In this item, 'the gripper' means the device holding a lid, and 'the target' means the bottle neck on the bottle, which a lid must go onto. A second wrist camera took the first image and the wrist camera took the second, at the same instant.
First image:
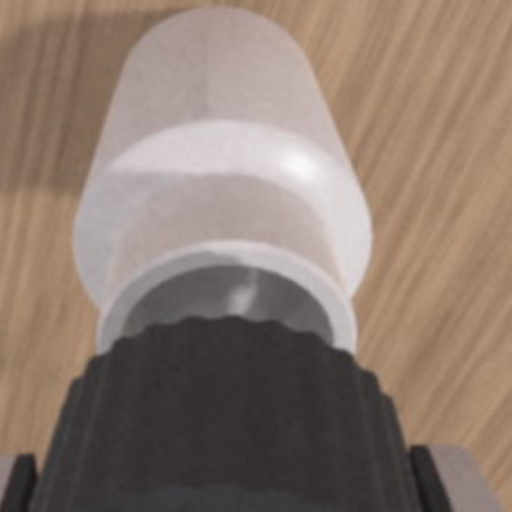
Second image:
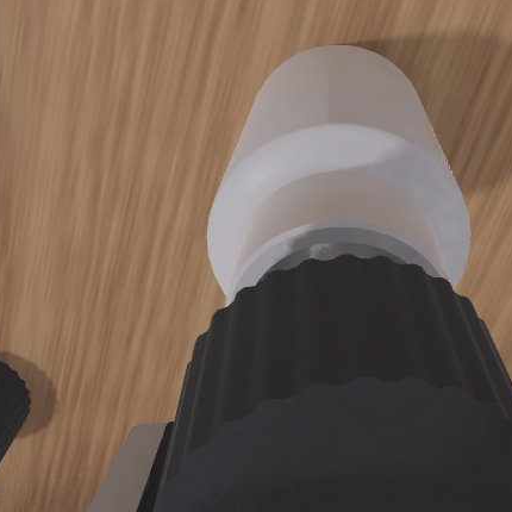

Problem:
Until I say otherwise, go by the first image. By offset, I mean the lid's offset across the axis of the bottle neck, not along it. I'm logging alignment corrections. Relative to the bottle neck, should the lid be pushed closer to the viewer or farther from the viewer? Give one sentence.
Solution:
It should be pushed closer to the viewer.

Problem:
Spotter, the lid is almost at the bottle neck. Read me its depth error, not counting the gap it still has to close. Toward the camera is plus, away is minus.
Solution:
-2 mm

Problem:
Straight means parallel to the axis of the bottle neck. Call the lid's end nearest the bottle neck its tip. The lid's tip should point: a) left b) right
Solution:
a
